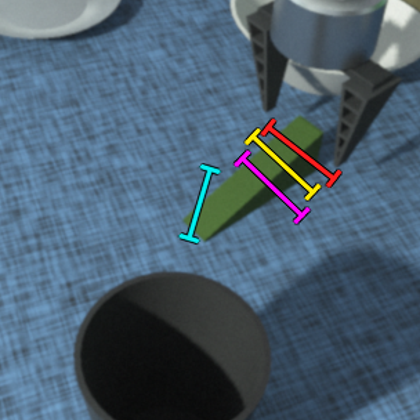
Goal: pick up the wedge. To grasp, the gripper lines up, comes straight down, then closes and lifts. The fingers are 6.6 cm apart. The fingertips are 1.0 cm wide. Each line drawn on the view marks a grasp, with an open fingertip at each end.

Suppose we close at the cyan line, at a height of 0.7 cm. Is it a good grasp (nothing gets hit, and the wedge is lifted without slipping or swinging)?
No.
